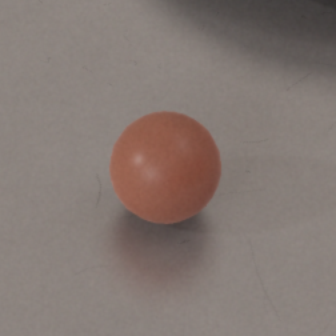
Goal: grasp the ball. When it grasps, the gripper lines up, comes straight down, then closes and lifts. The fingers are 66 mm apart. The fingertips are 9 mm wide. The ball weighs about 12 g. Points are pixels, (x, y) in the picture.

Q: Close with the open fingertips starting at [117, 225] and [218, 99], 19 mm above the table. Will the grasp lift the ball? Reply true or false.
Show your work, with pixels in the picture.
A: Way in: clear.
The fingers overlap it by 14 mm from their tips.
Width at the pads: 32 mm
Once gripped, the pads press on it about 10° from head-on.
Weight: about 12 g
Center of mass: [165, 167], 1 mm horizontally from the middle of where it's gripped
The pads can hold that.
Answer: true
